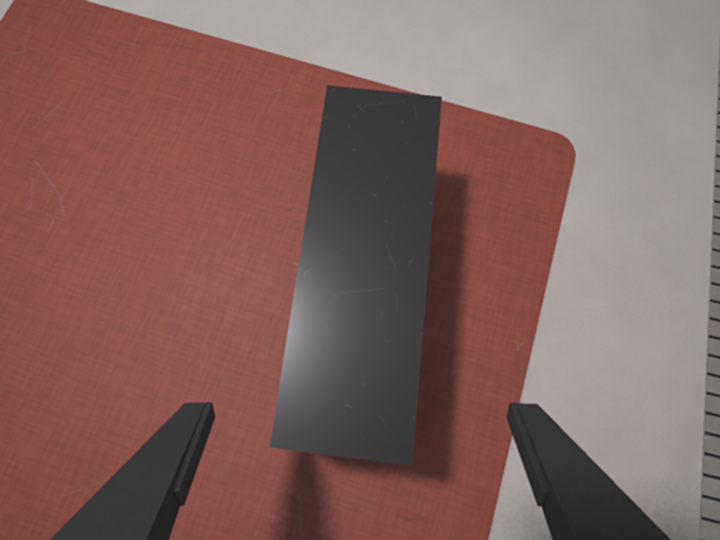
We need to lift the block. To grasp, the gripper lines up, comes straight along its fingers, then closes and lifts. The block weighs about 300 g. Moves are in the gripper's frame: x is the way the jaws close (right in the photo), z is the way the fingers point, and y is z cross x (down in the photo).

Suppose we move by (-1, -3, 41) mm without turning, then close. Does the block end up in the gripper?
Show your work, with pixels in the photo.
Open fingertips: (243, 313) and (474, 314)
Their height above the table: 49 mm
Way in: clear.
The fingers overlap it by 20 mm from their tips.
Width at the pads: 44 mm
Once gripped, the pads press on it about 5° from head-on.
Weight: about 300 g
Center of mass: (364, 277)
The pads can hold that.
Answer: Yes

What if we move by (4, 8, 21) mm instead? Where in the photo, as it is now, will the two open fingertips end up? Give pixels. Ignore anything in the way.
(248, 378) and (498, 378)

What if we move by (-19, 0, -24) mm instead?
(100, 489) and (451, 489)
